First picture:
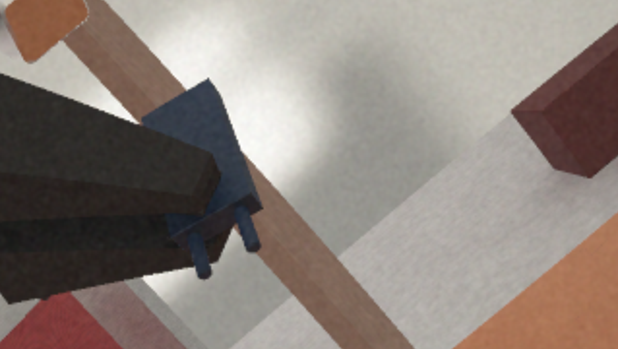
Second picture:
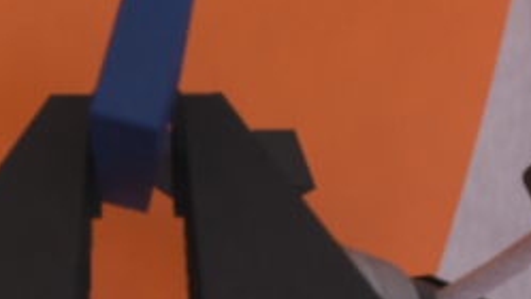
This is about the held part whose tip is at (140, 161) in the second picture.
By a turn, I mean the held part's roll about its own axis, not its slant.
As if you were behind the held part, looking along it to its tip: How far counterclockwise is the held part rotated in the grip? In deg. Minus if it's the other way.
-15
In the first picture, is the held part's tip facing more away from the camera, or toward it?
Toward
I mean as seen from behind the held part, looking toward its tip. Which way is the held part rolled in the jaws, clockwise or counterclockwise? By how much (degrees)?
Clockwise, 15 deg
